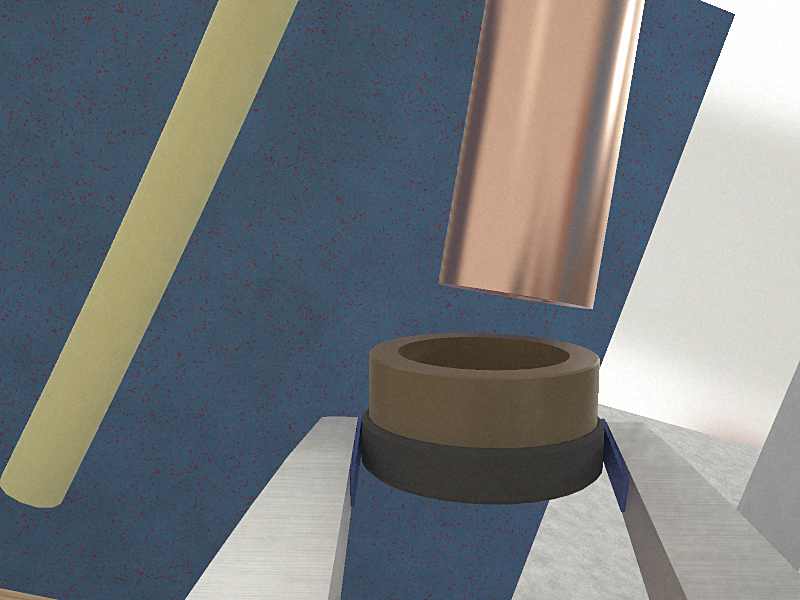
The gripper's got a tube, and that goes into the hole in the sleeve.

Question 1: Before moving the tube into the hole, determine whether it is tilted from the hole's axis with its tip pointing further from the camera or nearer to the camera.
nearer
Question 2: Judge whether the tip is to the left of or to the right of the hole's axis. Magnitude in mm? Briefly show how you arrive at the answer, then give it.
Tip at (514, 296), hole at (483, 352)
Gap along the axis ≈ 9.8 mm
Pushed straight in, it lands at (513, 338)
Its miss has a component of 29.7 px to the right
Scale that way ≈ 4.57 px/mm
Offset = 29.7 / 4.57 = 6.5 mm
Answer: 6.5 mm right
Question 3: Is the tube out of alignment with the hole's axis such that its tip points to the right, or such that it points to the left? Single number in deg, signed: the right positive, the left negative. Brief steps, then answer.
Tip at (514, 296)
50 mm back along its center line: (550, 80)
If it were straight, that would be at (521, 71)
The difference has a component of 31.2 px to the right
At about 4.51 px/mm, that's 31.2 / 4.51 = 6.9 mm
Its rear end leans asin(6.9 / 50) = 8° that way, so its tip points to the left
Answer: -8
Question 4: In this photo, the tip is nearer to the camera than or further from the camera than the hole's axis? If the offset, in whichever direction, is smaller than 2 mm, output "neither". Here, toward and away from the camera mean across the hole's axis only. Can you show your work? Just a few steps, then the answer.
Tip at (514, 296), hole at (483, 352)
Gap along the axis ≈ 9.8 mm
Pushed straight in, it lands at (513, 338)
Its miss has a component of 14.5 px further from the camera
Scale that way ≈ 0.83 px/mm
Offset = 14.5 / 0.83 = 17.5 mm
Answer: further
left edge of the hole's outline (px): (398, 349)
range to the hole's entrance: 18.0 cm
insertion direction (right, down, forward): [-0.01, 0.99, 0.13]
